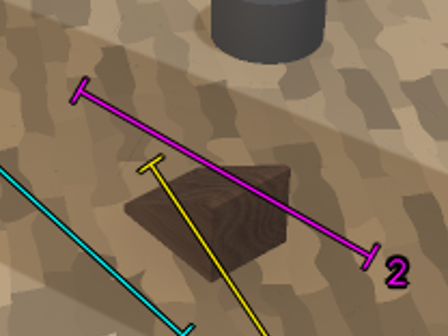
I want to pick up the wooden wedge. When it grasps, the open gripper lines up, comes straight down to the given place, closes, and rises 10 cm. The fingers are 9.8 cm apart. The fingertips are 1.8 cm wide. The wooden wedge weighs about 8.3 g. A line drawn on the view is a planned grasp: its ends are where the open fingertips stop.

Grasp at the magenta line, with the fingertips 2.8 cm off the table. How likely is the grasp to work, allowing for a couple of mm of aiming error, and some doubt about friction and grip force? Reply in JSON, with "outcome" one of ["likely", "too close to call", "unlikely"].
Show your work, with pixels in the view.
Open fingertips: (79, 90) and (370, 256)
Way in: clear.
Between the pads: nothing. They close 0.3 cm short of it.
Answer: {"outcome": "unlikely"}
